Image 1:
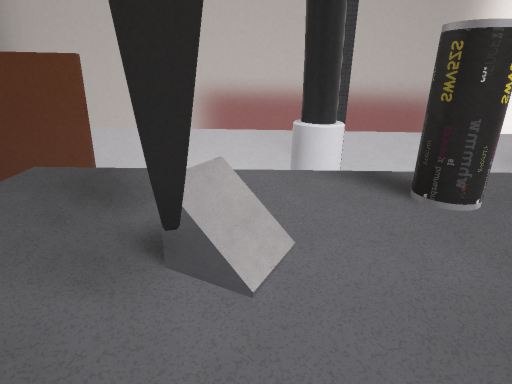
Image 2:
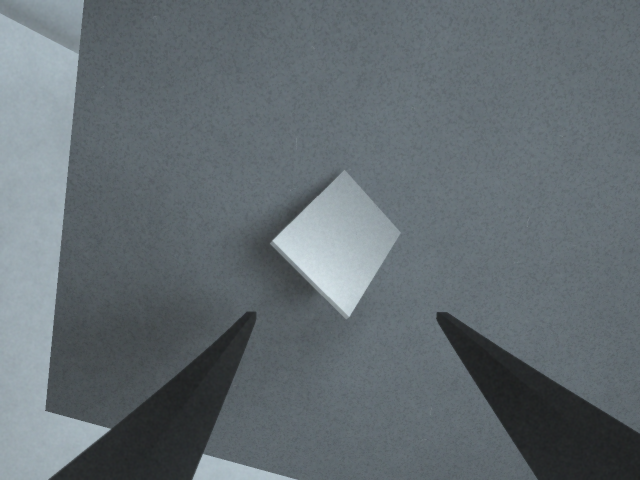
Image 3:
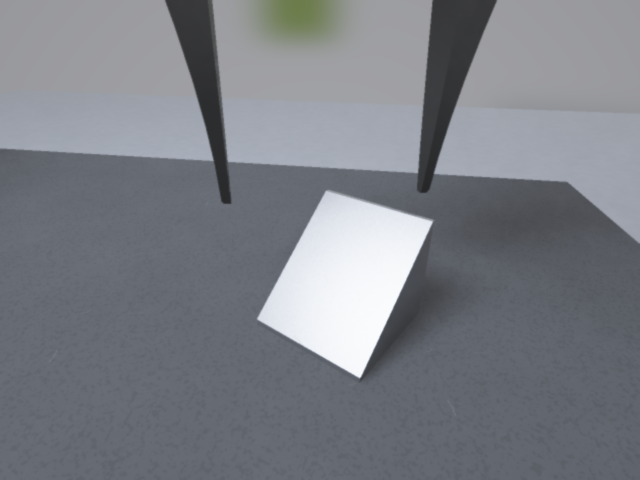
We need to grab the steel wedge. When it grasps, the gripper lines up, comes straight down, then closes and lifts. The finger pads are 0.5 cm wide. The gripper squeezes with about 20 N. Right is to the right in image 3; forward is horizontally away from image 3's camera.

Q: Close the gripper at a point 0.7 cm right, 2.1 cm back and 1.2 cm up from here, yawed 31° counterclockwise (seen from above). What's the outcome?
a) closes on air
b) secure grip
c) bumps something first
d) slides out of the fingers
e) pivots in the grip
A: a
